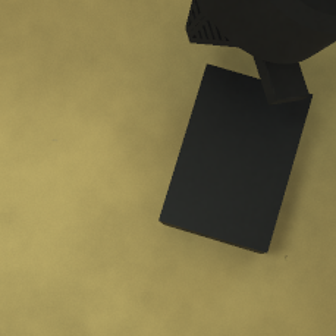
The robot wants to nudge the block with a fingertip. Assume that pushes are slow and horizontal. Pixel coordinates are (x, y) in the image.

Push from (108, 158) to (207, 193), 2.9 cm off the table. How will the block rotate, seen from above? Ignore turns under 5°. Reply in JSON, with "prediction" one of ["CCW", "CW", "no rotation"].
{"prediction": "CCW"}

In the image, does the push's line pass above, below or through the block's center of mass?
Below it

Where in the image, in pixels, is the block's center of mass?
(234, 163)

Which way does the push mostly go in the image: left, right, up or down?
right
